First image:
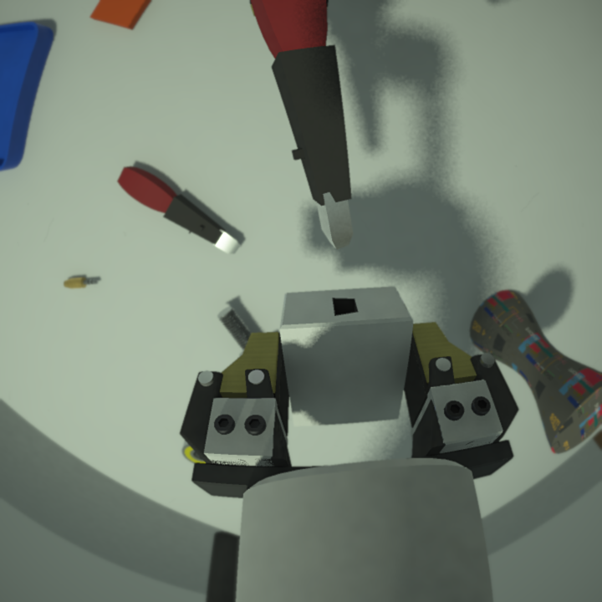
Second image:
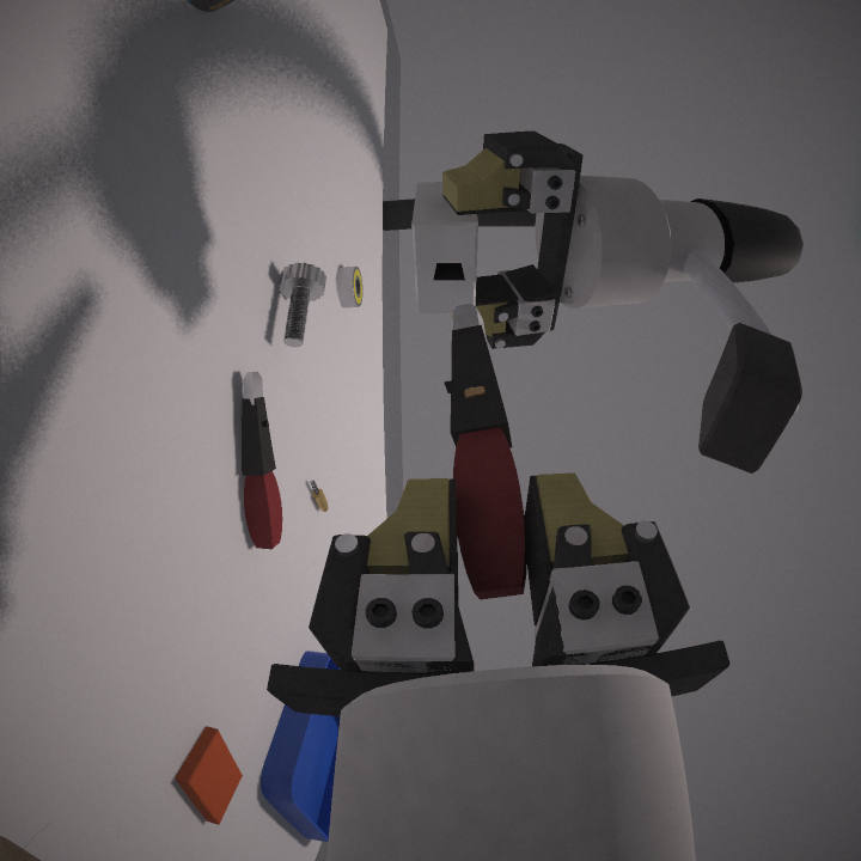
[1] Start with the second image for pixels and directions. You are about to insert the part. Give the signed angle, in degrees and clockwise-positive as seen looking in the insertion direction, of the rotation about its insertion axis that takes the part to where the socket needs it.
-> +12.2°
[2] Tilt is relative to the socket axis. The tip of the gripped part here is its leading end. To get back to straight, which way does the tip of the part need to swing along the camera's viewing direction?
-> Away from the camera
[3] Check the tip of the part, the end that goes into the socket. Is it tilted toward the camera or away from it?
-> Toward the camera
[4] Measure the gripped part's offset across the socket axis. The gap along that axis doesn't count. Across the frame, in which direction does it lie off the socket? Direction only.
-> right
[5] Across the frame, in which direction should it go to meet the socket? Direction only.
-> left
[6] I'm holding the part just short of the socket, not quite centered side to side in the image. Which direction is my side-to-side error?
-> Rightward.
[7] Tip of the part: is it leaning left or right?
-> Left.
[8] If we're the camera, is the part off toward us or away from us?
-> away from us
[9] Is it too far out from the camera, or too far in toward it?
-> Too far out from the camera, 1.7 mm.
